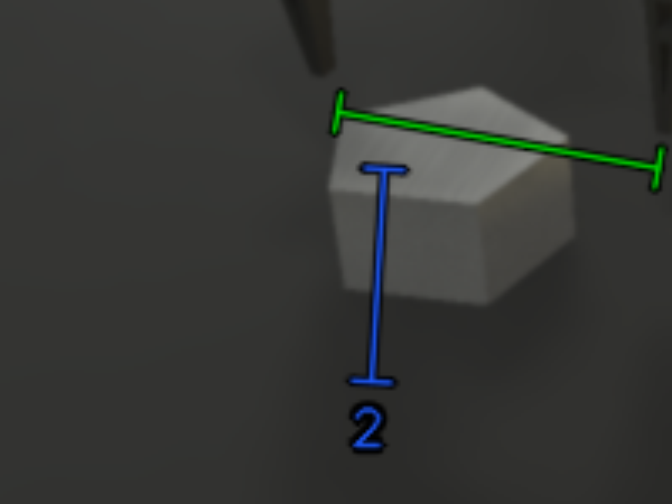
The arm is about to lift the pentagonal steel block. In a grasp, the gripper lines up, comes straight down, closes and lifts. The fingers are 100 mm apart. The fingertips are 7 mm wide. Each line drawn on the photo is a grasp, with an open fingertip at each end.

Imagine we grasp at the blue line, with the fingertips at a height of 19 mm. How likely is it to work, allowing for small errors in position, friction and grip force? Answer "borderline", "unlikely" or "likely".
unlikely
